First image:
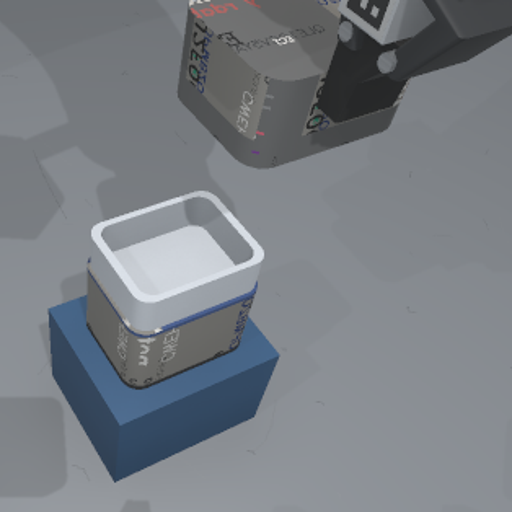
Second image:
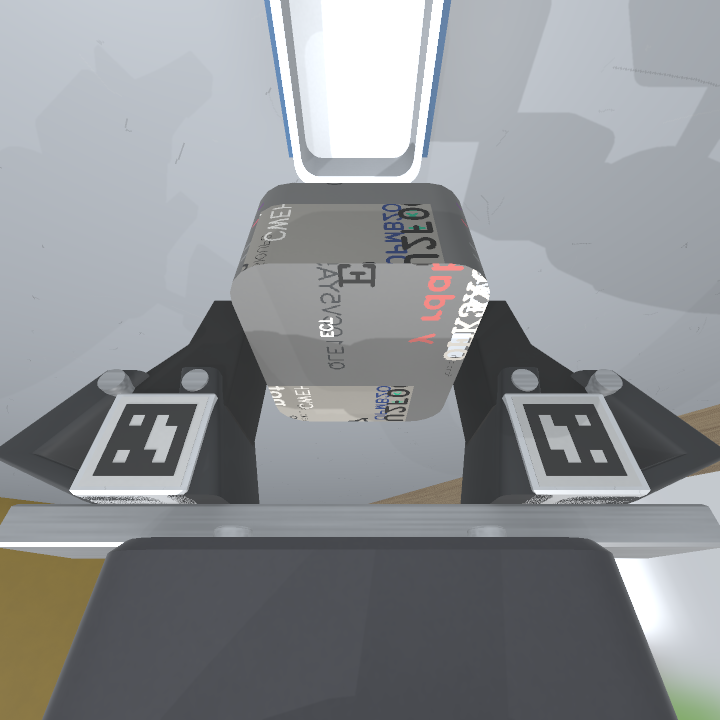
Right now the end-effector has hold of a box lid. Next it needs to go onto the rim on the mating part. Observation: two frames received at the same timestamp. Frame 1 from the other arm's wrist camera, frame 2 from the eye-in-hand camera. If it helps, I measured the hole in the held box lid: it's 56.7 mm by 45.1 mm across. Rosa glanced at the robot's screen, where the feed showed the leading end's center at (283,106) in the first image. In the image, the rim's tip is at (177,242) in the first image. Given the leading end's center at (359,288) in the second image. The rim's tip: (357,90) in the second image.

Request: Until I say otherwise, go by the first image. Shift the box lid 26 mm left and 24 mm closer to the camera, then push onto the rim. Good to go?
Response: Yes. It's already straight, so go ahead.
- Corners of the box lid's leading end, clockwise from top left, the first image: (166,87), (311,49), (402,126), (250,176)
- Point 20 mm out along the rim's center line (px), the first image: (184,200)
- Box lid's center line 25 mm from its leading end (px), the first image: (304,30)
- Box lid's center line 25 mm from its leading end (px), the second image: (359,355)
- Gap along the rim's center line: 46 mm
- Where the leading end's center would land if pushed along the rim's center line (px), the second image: (359,206)
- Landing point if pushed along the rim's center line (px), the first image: (253,214)
